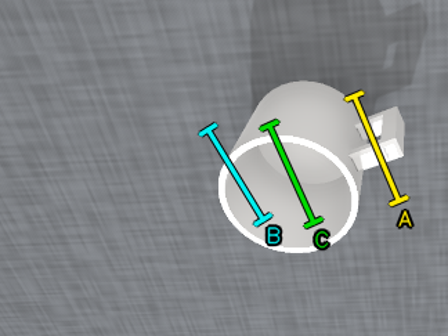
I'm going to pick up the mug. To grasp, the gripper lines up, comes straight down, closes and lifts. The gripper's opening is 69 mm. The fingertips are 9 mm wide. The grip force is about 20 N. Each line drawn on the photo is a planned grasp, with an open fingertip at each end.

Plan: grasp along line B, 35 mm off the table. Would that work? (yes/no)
no
